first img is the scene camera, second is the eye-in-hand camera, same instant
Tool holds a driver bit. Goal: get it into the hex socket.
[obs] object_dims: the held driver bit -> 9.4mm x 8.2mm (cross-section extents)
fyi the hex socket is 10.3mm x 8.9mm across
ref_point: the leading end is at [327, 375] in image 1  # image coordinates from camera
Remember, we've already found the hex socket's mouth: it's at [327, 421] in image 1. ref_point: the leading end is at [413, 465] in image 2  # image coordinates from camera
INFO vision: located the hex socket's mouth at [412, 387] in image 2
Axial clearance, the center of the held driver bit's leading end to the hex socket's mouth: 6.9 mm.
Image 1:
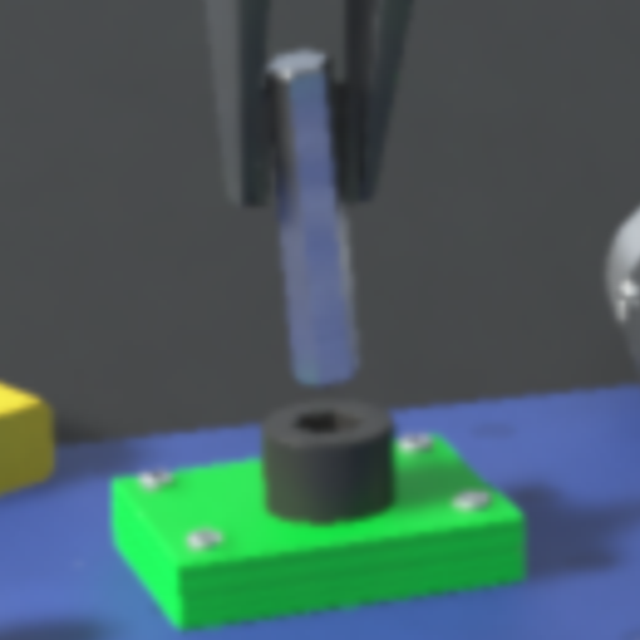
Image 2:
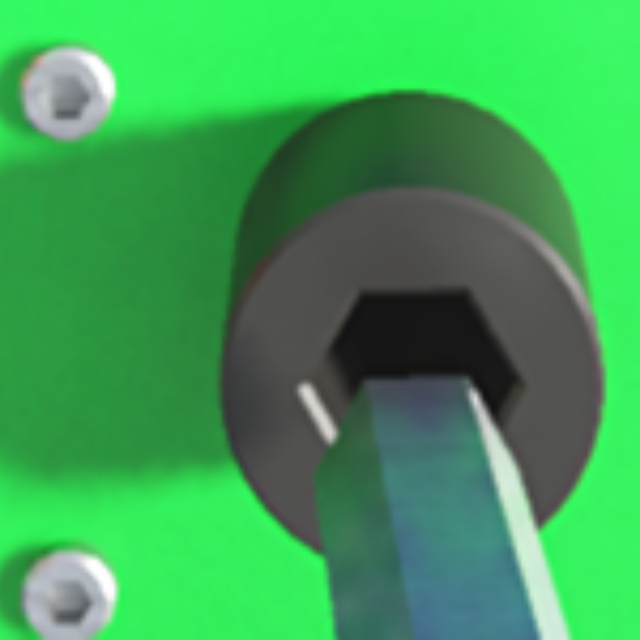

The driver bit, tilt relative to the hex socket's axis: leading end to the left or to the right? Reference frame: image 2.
left

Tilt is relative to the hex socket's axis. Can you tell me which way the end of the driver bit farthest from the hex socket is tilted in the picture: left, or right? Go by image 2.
Right

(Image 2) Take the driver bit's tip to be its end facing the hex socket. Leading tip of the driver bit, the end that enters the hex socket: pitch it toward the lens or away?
Toward the lens

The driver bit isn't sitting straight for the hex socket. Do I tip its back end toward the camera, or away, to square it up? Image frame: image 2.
Away

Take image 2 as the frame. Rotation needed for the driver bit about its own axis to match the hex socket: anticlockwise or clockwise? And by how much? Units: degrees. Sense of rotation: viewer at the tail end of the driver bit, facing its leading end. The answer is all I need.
1 deg anticlockwise
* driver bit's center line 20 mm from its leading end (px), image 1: [314, 243]
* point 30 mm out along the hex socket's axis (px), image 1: [322, 216]
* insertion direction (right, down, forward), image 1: [0.09, 0.88, 0.46]
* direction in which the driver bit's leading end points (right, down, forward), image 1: [0.16, 0.83, 0.53]
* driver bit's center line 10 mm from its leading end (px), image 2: [439, 582]
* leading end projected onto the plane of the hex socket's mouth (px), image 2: [410, 386]
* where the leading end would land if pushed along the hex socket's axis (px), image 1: [328, 421]
